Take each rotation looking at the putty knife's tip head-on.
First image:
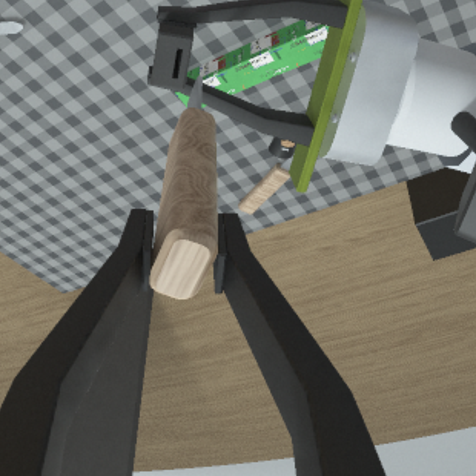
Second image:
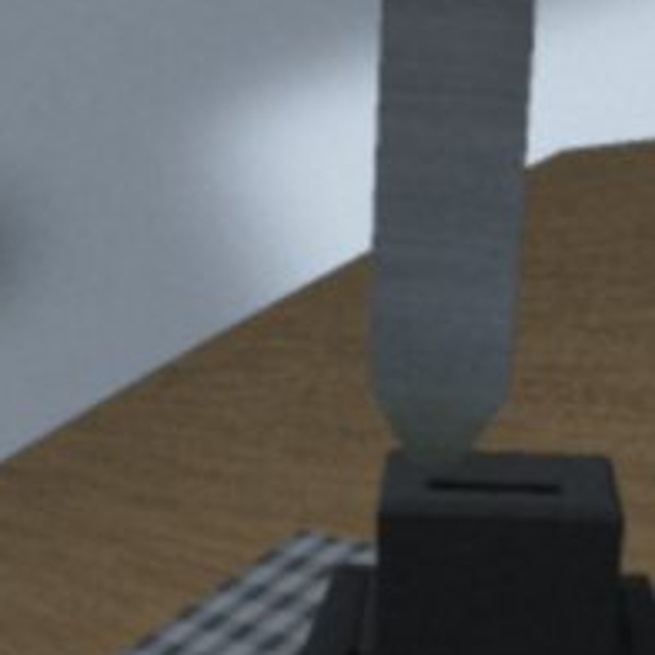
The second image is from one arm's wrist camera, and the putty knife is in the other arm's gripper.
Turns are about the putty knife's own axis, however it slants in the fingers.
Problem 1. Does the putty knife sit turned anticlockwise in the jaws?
Yes
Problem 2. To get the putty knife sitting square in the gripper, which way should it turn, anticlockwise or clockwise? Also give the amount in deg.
Clockwise, 18°
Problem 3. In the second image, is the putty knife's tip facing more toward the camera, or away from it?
Away
